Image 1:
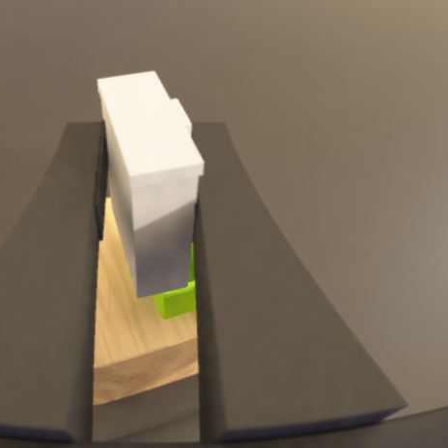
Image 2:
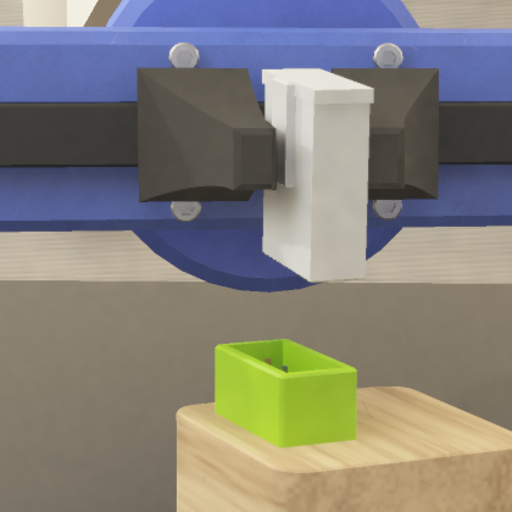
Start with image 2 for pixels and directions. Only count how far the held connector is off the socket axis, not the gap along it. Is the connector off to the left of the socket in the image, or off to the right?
It's off to the right.
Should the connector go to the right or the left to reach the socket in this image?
The left
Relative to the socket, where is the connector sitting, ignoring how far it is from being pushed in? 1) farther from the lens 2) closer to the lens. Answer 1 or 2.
1
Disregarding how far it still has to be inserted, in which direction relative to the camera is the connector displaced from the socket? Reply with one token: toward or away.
away
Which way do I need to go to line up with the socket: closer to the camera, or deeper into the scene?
Closer to the camera.
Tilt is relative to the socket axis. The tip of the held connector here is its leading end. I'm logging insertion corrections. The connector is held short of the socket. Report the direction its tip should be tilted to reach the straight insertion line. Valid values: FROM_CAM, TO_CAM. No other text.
TO_CAM
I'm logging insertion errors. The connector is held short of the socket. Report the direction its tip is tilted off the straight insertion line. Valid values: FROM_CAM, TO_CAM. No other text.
FROM_CAM
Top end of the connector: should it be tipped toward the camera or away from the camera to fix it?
away
